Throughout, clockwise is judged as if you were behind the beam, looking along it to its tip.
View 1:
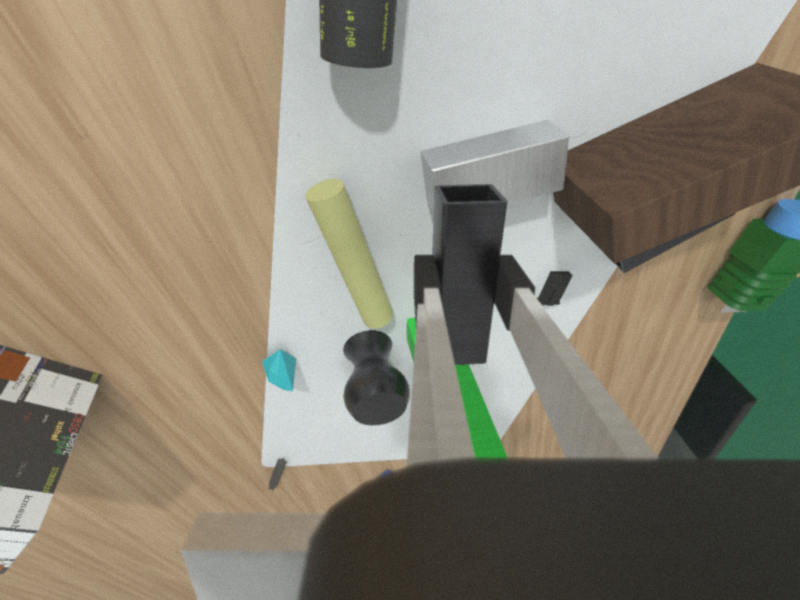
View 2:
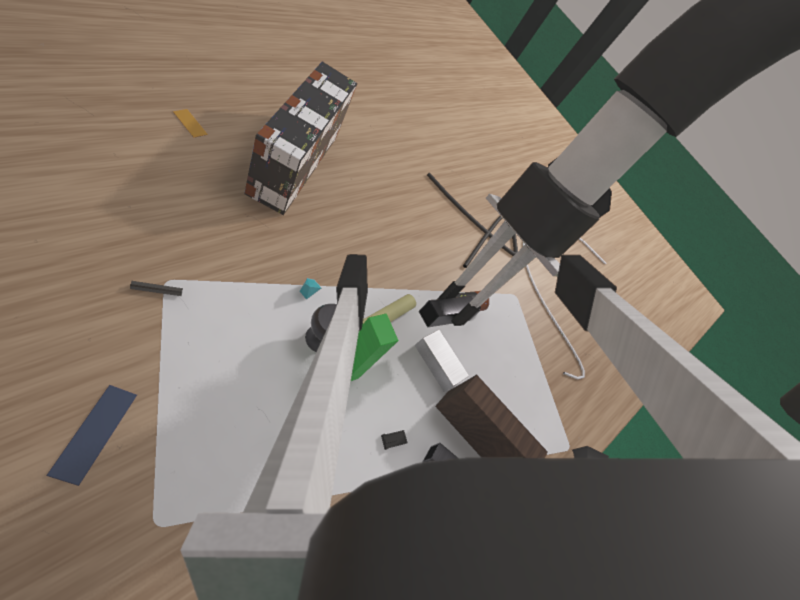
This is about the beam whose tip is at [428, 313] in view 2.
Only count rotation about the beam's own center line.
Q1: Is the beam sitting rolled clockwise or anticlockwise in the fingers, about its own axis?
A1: anticlockwise
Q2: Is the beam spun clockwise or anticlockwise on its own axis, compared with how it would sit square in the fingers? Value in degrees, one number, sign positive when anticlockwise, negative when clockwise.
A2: 4
